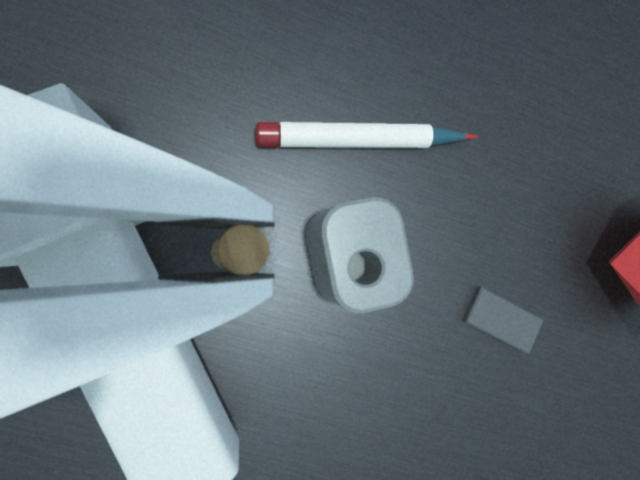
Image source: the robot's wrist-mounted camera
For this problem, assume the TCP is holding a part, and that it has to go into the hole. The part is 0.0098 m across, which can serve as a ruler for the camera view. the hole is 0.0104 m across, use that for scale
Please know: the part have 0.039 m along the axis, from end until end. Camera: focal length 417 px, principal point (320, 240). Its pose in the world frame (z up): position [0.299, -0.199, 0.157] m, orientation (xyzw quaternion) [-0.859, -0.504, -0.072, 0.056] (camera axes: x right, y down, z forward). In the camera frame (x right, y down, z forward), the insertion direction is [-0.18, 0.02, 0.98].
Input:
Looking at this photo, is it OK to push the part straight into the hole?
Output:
No. Tilt the part's tail end 6.2° left, pivoting on its tip. Shift the part 4.1 cm right and 0.5 cm down in the image. Then slide it straight in.

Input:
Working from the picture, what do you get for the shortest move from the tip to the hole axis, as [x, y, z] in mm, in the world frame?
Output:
[24.3, 33.4, 0.0]

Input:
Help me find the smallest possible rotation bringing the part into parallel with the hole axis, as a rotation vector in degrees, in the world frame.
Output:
[6, -2, 0]
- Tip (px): (228, 252)
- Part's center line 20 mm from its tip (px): (235, 251)
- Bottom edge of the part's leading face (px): (228, 269)
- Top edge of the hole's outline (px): (366, 251)
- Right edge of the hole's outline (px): (382, 268)
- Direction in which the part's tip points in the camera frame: [-0.29, 0.04, 0.96]
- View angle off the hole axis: 17.0°
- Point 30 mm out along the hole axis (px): (403, 273)
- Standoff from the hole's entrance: 0.2 cm
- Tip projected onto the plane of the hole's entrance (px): (229, 252)
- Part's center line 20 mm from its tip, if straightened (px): (226, 253)
